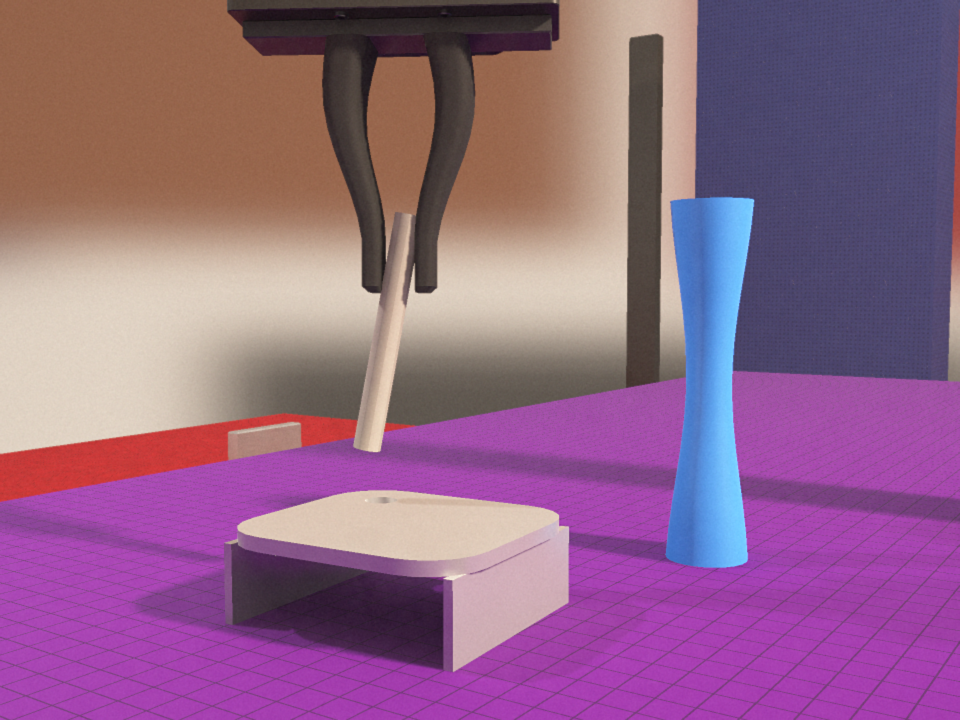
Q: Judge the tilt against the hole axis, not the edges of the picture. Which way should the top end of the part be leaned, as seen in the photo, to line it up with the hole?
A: Left
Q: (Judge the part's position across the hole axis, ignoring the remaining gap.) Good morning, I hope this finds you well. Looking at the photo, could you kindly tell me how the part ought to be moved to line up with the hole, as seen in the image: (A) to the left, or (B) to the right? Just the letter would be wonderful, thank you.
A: B
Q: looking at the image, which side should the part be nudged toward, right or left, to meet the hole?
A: right
